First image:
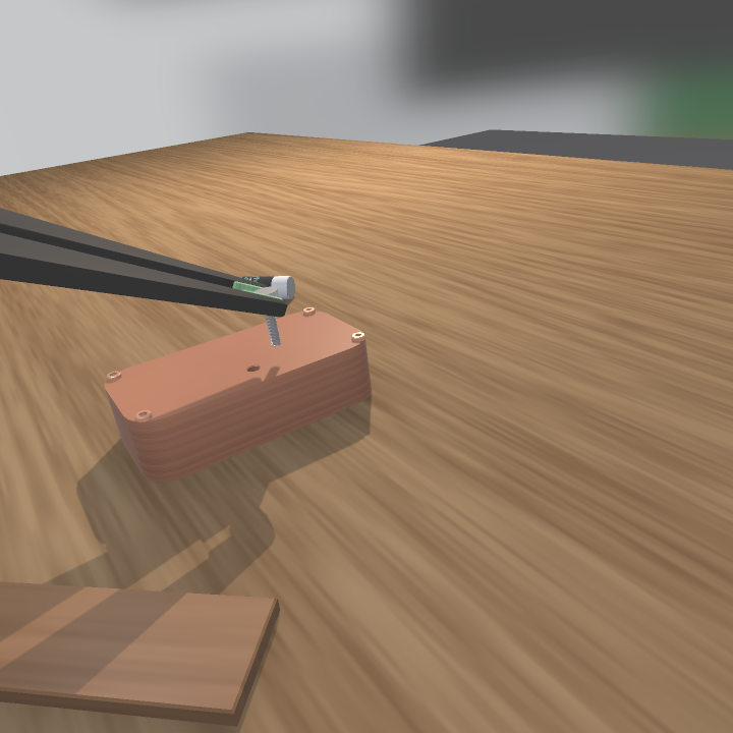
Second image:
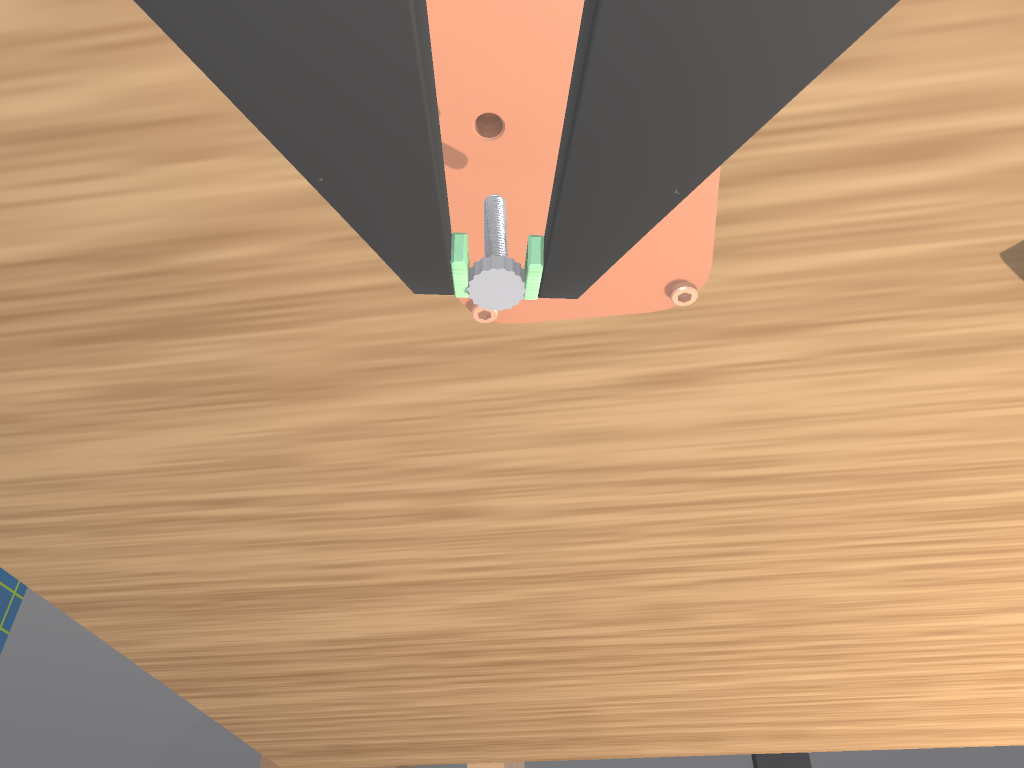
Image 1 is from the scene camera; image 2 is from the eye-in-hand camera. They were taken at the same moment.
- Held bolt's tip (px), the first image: (276, 344)
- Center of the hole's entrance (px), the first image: (253, 368)
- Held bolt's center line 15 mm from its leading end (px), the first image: (269, 309)
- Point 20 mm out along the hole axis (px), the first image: (243, 321)
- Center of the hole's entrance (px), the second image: (488, 126)
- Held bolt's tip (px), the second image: (494, 202)
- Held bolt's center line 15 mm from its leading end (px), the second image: (496, 258)
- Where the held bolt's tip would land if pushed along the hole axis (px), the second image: (495, 179)
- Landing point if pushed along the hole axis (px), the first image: (279, 359)

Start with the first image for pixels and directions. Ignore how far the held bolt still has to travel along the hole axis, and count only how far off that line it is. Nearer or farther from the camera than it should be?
farther

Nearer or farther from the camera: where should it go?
nearer
